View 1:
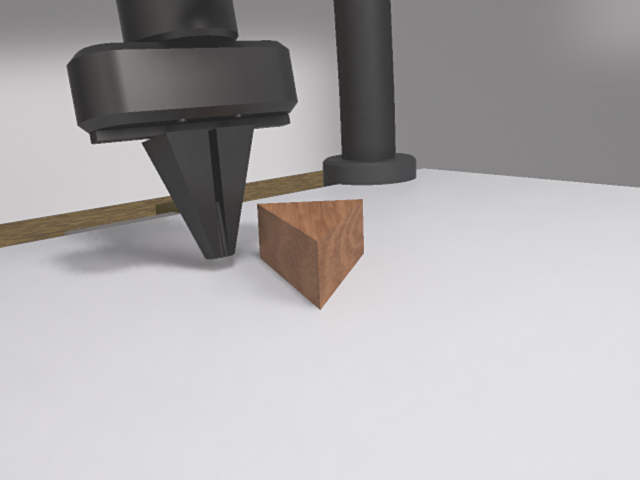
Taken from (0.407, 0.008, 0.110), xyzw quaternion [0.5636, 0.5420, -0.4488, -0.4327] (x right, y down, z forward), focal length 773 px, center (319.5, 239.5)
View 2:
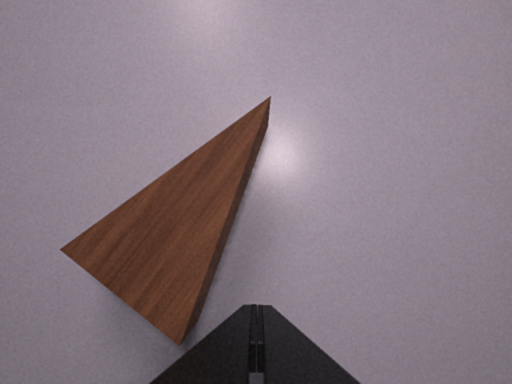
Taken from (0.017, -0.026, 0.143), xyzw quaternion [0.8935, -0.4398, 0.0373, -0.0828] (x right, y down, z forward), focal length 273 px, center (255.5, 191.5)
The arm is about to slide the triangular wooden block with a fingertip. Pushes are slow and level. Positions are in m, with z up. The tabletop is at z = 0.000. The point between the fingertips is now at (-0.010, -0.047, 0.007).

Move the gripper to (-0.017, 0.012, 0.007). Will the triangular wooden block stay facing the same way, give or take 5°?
No
